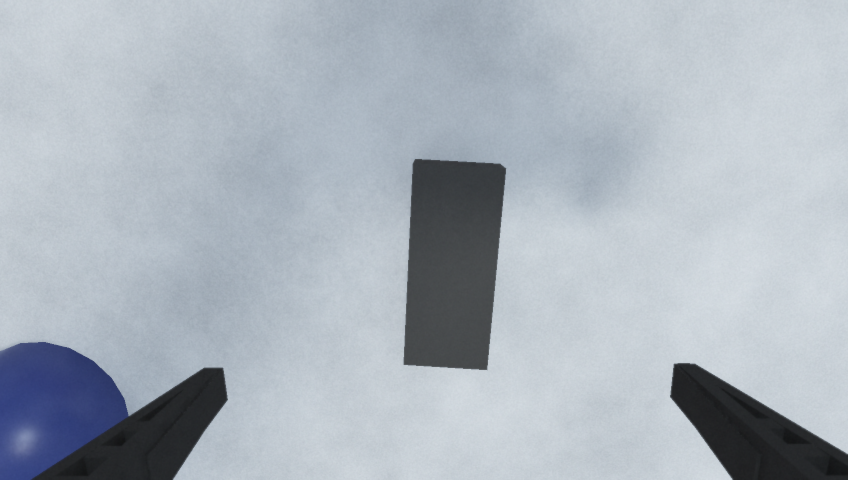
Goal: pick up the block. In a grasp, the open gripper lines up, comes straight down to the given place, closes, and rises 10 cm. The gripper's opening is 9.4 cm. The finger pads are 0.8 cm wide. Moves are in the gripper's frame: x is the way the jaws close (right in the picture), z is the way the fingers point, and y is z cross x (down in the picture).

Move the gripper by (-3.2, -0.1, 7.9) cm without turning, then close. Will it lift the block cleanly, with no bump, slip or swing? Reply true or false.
false

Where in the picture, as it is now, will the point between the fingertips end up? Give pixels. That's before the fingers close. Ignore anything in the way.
(355, 266)

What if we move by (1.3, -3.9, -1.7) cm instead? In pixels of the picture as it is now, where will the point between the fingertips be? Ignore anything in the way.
(527, 214)

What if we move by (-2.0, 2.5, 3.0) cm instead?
(374, 404)

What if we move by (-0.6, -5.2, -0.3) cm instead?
(405, 131)

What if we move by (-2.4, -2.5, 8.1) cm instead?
(376, 201)

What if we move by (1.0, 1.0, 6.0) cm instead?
(474, 312)

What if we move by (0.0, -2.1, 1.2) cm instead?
(442, 268)

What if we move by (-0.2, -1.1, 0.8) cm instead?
(435, 319)
